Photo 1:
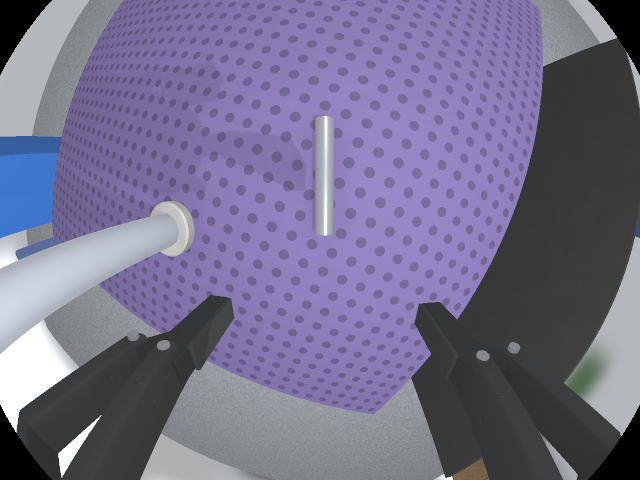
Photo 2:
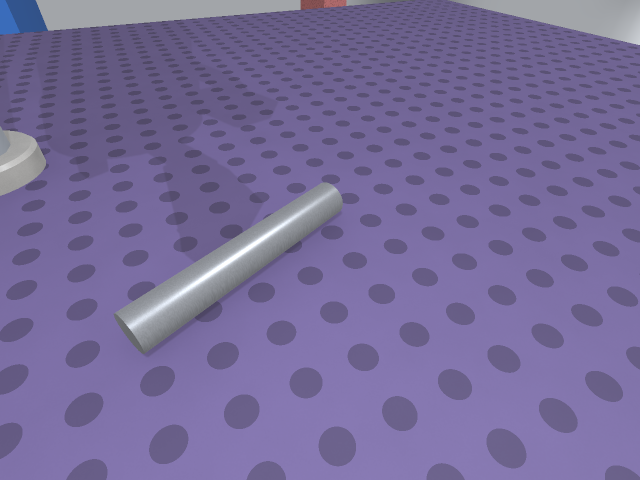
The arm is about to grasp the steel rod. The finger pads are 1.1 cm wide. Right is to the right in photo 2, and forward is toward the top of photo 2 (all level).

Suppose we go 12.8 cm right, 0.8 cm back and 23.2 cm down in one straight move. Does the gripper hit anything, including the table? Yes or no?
Yes
